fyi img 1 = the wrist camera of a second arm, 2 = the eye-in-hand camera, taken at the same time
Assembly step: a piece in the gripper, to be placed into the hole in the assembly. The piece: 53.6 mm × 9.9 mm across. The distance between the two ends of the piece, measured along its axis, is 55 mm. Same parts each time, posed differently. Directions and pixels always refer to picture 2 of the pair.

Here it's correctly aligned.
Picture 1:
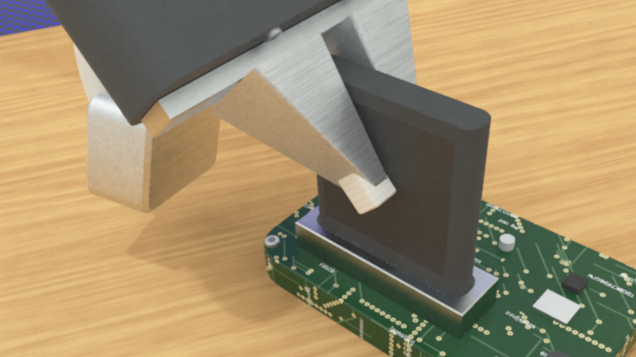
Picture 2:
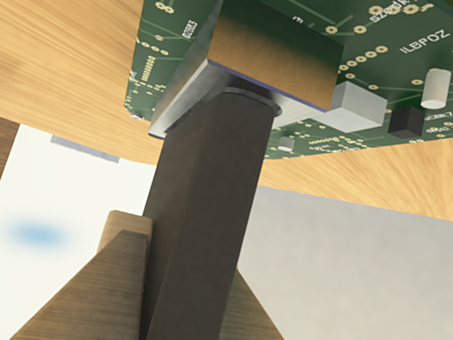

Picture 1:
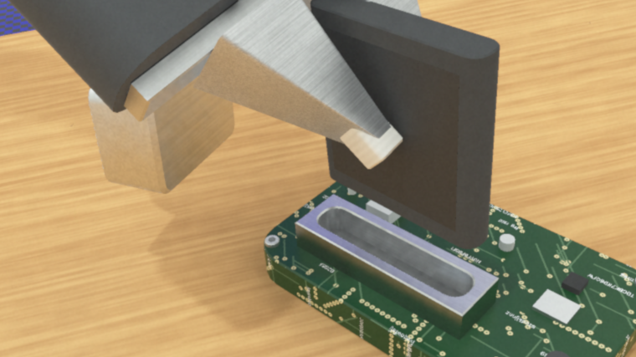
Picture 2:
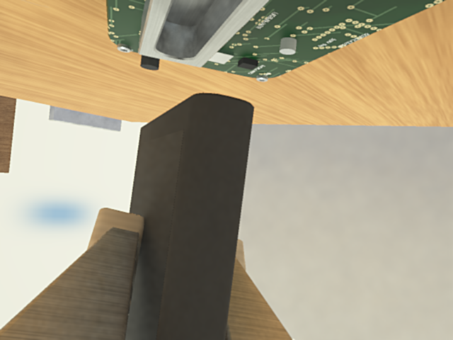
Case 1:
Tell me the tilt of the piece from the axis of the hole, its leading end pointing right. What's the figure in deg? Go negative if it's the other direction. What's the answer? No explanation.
1
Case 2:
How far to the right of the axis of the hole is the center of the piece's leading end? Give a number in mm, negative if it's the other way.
-1
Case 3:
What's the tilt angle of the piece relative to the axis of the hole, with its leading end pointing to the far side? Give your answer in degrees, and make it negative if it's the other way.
3
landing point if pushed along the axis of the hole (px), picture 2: [191, 27]

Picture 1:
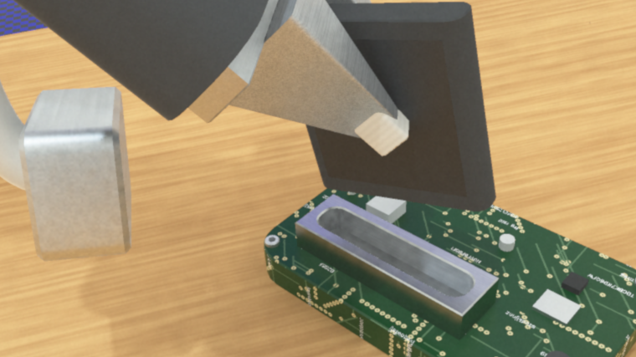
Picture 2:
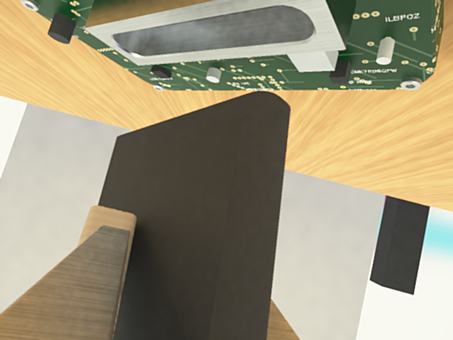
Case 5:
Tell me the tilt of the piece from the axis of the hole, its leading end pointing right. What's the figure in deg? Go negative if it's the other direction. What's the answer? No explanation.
-4
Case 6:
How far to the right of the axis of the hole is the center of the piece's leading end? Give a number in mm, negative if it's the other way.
4
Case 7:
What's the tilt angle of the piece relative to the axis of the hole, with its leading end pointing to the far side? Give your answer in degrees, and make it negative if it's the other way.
11
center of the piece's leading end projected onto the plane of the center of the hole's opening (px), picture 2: [208, 51]

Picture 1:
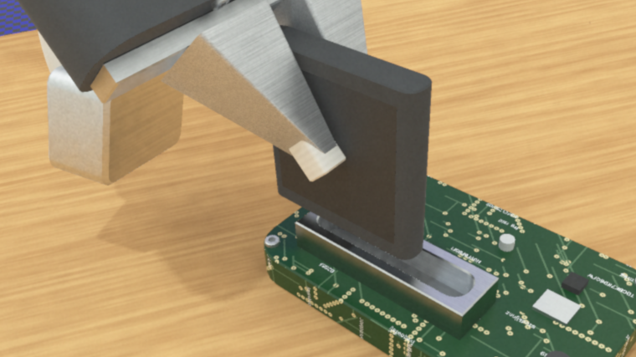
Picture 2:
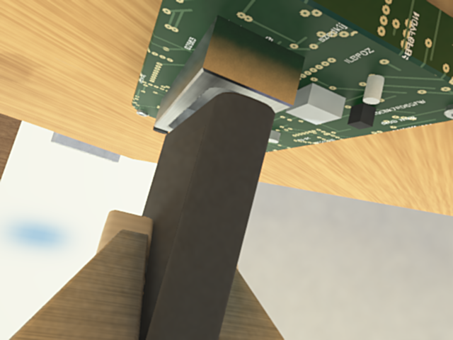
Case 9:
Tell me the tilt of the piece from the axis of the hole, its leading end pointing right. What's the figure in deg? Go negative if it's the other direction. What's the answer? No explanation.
0
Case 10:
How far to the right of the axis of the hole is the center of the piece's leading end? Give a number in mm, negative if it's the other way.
1
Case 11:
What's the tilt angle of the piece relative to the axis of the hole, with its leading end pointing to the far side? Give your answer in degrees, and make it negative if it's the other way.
0
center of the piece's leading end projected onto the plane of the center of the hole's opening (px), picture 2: [210, 104]

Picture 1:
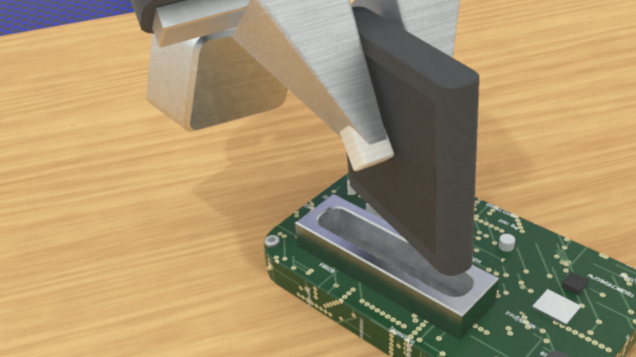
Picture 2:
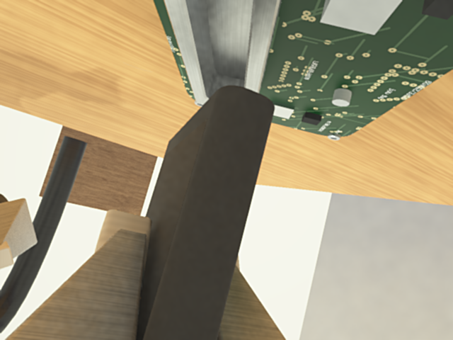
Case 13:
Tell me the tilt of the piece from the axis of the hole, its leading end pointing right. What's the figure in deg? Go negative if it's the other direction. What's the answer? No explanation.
1
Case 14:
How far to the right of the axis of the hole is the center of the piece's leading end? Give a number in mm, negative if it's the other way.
1
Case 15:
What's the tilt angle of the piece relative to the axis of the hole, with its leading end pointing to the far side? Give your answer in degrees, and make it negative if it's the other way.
4
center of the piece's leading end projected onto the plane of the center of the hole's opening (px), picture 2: [221, 74]
